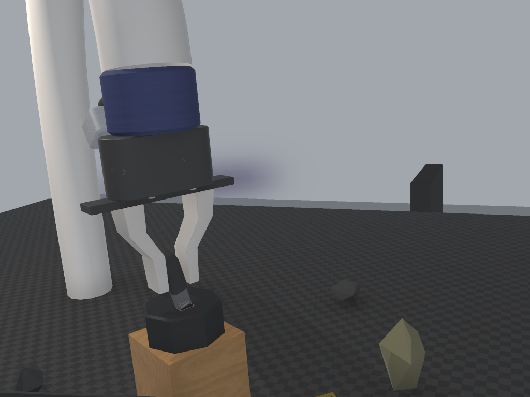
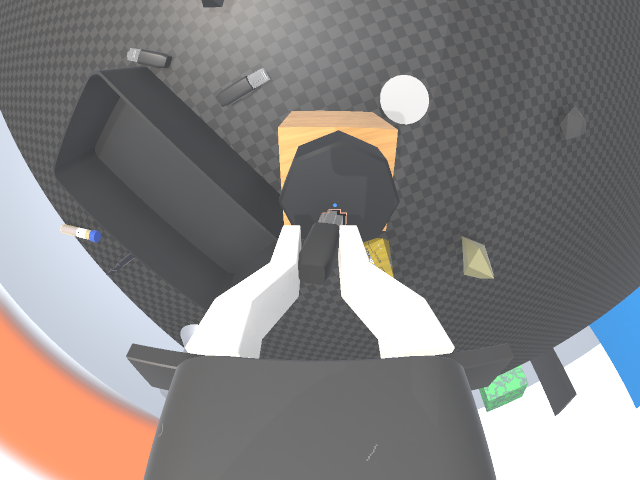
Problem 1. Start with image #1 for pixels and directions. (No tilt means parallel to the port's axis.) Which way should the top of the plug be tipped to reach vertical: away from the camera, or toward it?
away

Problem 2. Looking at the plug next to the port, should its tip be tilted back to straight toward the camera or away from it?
Its tip should be tilted back toward the camera.

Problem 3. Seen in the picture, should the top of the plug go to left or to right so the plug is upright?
right

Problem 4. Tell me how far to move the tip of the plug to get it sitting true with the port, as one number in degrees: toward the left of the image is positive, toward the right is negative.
11°

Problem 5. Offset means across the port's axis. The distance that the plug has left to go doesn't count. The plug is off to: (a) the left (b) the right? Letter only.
a

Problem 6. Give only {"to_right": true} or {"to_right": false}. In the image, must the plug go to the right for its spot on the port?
{"to_right": true}

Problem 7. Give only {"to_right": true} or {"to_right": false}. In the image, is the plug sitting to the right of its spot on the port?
{"to_right": false}
